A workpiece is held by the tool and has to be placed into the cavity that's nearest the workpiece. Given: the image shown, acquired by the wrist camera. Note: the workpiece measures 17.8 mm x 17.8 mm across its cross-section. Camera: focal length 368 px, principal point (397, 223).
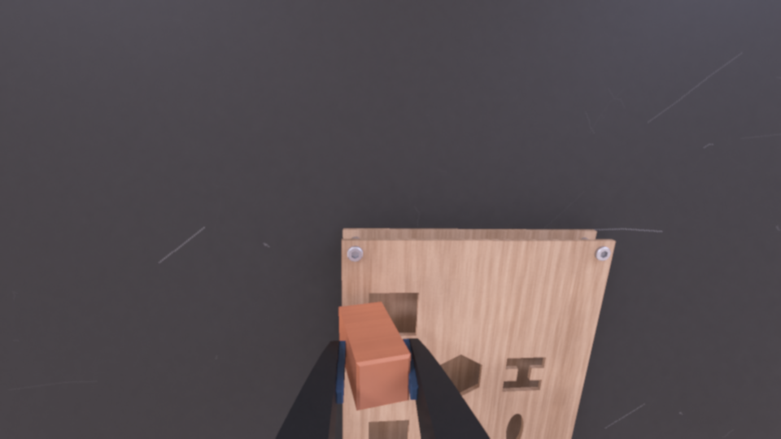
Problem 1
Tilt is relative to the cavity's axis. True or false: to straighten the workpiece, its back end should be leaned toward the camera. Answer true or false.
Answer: false
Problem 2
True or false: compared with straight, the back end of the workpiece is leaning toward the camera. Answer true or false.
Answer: true
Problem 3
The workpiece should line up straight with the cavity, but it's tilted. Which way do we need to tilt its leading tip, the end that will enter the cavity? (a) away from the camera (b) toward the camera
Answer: b
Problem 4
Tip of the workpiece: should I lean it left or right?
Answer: Right.
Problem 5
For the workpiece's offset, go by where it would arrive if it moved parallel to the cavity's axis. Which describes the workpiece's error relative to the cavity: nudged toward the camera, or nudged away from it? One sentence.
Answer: It's nudged toward the camera.
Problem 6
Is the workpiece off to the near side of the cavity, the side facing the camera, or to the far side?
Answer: near
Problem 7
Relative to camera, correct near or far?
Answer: Far
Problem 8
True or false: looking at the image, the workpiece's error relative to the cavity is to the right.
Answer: False
